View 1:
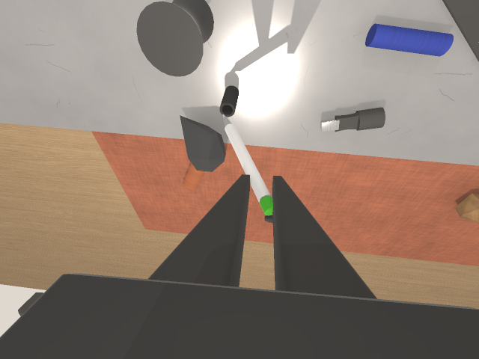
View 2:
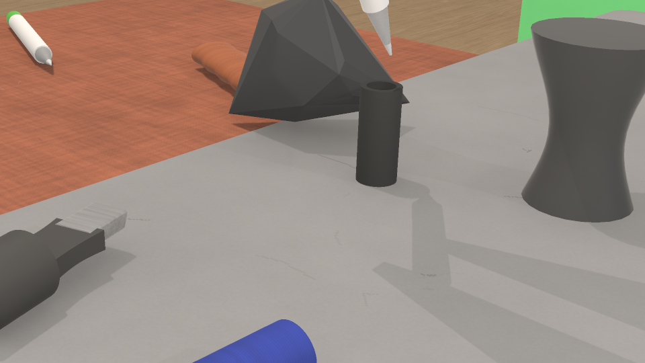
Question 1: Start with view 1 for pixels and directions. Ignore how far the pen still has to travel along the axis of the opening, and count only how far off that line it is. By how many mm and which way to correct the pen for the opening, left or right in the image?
2 mm right
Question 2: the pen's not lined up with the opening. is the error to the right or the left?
to the left
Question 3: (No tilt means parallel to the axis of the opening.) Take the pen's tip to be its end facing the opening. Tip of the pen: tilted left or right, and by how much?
Left by 25°
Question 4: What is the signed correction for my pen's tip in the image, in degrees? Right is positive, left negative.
25°
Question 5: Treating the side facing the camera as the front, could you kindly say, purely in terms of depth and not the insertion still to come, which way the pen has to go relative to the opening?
Toward the back
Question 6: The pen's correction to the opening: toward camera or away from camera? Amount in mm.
Away from camera, 1 mm.
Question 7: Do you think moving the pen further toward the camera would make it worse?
Yes
